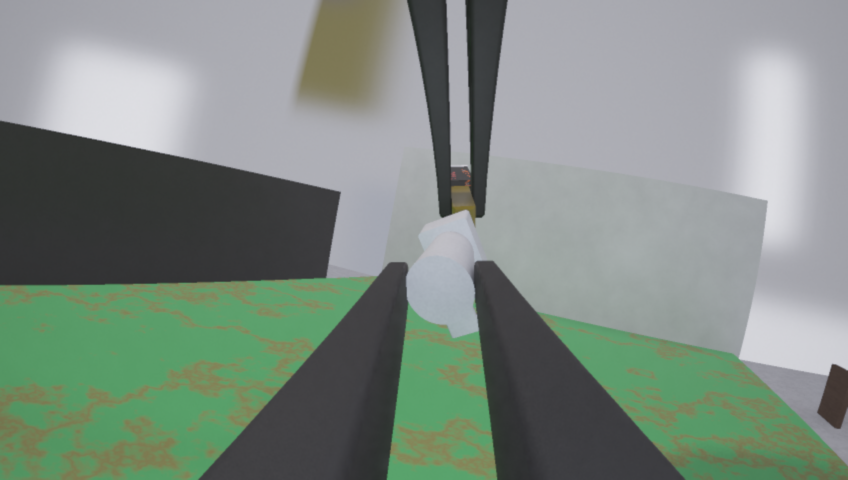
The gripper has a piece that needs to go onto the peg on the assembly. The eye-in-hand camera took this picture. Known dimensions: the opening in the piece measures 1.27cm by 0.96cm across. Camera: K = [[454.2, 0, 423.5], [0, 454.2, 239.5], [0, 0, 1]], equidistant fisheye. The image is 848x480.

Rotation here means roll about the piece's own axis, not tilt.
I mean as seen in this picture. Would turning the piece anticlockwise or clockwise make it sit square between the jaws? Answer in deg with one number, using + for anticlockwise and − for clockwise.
-20.7

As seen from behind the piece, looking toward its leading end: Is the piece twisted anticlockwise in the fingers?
Yes
